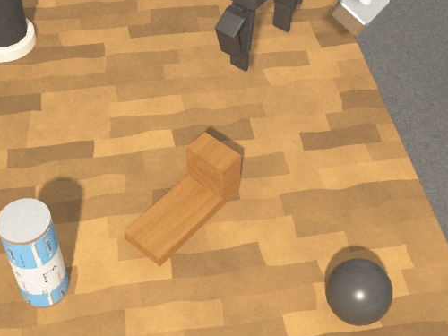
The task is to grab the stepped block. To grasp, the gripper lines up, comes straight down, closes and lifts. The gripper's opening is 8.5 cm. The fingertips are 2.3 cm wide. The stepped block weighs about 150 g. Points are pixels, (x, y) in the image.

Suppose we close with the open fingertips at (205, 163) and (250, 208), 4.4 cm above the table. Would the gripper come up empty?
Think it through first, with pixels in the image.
Way in: a finger hits the stepped block at (197, 153).
Answer: Yes
